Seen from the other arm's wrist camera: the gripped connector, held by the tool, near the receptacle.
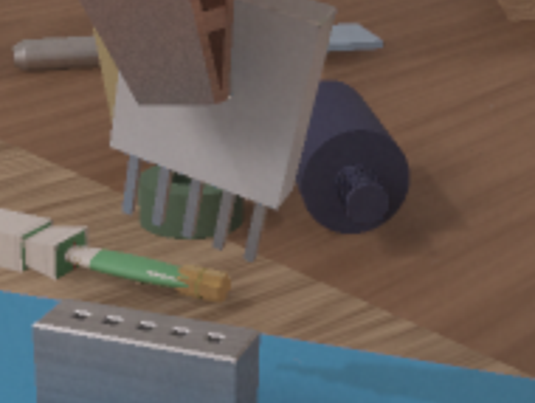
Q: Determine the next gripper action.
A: Tilt the gripped connector's rear end 8.1° left and 14.4° to the far side, pivoting on its bottom. Turn it 2.8° counterclockwise, as seen from its rear end. Shift the gripped connector 6.3 mm left and 18.9 mm to the near side. Then slide it straight in.
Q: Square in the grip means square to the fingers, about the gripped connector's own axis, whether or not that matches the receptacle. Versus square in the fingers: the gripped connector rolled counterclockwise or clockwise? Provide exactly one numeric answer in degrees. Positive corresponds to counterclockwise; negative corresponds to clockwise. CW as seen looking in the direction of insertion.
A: 2.5
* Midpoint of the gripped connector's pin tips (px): [188, 234]
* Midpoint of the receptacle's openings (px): [144, 326]
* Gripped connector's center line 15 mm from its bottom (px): [203, 148]
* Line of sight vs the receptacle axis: 64.5°
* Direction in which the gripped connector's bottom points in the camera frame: [-0.10, 0.73, 0.68]
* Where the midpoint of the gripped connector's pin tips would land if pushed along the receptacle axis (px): [188, 272]
